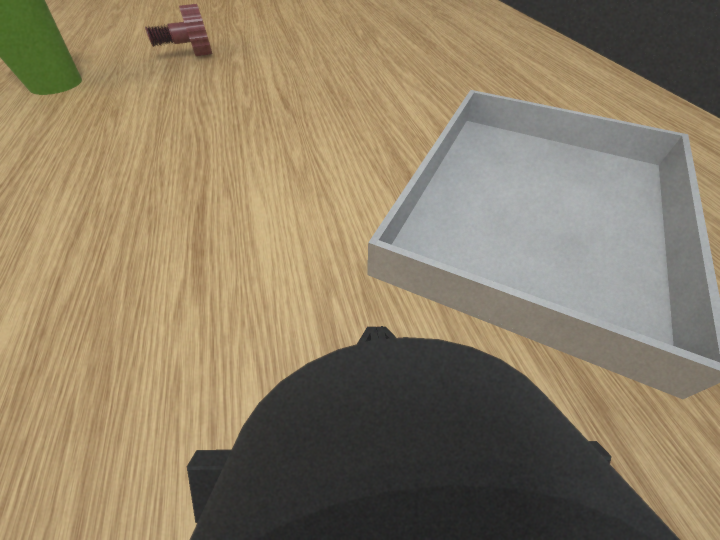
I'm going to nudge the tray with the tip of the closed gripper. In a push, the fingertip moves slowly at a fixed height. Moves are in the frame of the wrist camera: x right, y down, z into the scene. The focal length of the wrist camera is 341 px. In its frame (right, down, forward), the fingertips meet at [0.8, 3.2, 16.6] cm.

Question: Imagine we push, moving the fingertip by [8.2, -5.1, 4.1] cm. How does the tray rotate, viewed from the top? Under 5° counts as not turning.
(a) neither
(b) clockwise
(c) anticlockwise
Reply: a

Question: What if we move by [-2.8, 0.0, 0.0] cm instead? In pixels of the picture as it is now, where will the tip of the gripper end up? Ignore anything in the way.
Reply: [319, 334]
